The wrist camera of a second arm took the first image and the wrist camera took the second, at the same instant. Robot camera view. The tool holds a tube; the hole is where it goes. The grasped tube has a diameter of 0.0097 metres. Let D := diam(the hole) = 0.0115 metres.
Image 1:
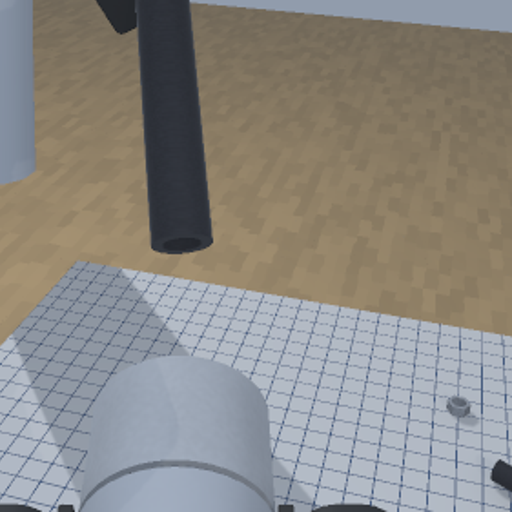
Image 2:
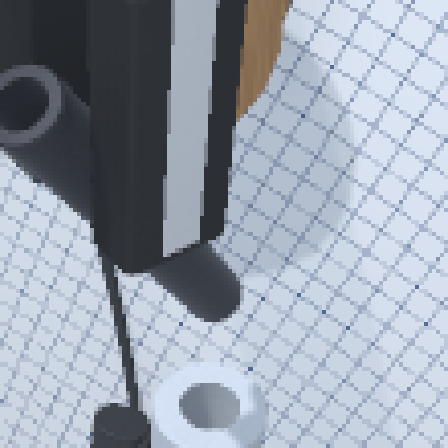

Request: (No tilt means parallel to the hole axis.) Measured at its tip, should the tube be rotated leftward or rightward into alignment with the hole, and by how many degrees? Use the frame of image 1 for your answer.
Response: Leftward, 7°
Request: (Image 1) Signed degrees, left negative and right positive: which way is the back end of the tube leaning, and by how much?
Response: -7°
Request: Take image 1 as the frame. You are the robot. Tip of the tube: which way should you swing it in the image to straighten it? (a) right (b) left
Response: b
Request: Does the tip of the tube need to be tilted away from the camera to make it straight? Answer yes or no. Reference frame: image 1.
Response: no
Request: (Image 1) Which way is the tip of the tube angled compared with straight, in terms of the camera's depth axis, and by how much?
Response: Away from the camera, 33°
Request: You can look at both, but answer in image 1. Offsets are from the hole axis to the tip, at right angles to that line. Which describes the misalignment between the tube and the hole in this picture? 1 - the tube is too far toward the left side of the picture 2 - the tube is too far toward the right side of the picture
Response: 1
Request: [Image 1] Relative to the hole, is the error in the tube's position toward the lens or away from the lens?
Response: Toward the lens
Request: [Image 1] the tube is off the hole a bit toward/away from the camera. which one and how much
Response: toward, 1.7 mm
